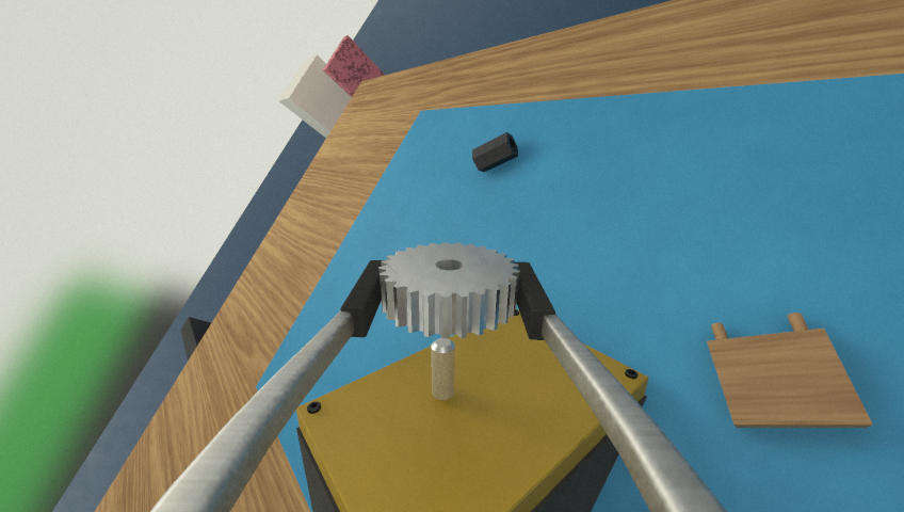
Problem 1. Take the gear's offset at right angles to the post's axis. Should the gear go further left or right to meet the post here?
left
